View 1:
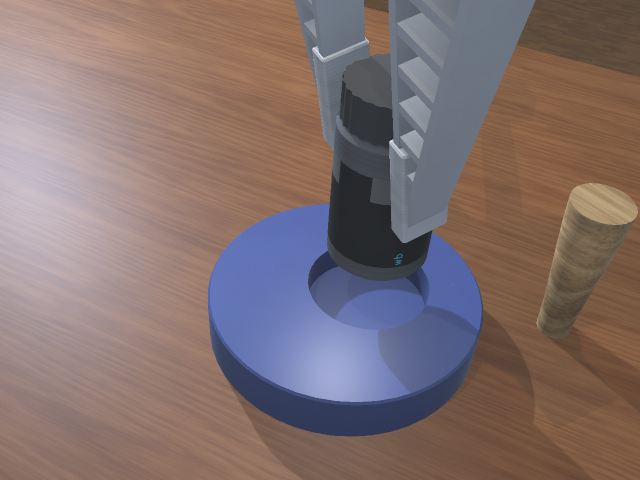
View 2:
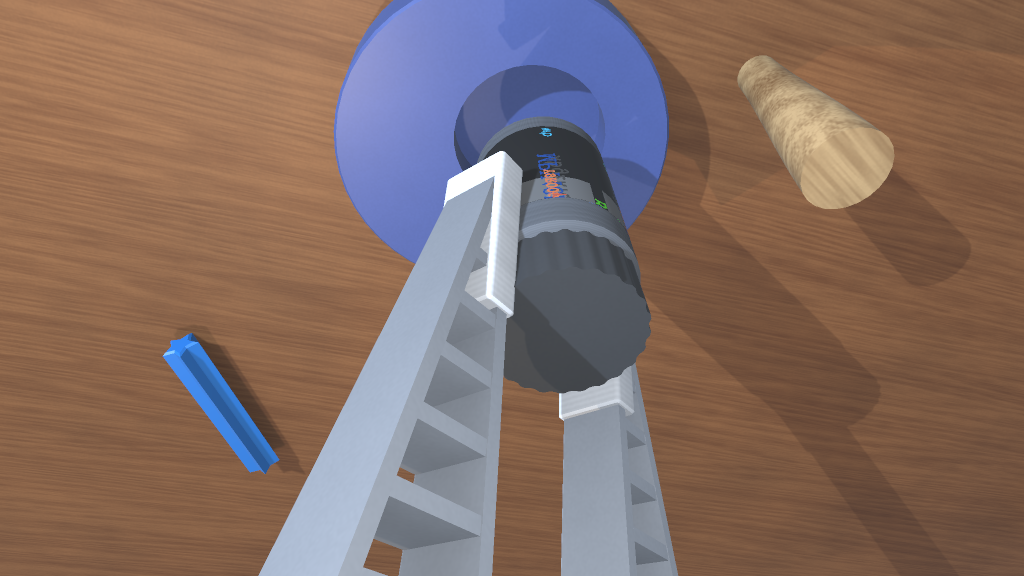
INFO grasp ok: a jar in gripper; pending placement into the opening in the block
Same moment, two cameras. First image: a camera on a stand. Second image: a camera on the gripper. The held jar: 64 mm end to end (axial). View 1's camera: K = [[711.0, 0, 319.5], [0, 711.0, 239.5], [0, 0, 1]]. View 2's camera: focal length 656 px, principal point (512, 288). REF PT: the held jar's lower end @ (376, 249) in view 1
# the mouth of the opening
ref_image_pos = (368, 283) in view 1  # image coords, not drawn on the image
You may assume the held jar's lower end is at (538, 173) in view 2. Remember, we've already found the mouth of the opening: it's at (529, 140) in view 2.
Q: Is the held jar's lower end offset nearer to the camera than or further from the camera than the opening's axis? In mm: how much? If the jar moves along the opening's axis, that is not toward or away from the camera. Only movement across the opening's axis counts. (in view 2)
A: 1 mm further
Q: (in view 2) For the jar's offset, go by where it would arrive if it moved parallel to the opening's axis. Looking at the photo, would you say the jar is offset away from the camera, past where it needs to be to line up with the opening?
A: Yes
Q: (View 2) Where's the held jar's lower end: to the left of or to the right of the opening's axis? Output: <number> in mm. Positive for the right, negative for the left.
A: 1
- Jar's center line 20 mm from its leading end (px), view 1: (383, 203)
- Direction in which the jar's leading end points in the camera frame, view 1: [-0.05, 0.75, 0.66]
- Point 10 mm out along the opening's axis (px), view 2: (532, 156)
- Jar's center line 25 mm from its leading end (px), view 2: (547, 224)
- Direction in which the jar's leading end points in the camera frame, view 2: [-0.05, -0.62, 0.78]
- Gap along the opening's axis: 17 mm
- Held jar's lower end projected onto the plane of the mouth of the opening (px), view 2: (533, 143)
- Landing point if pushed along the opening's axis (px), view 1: (371, 285)
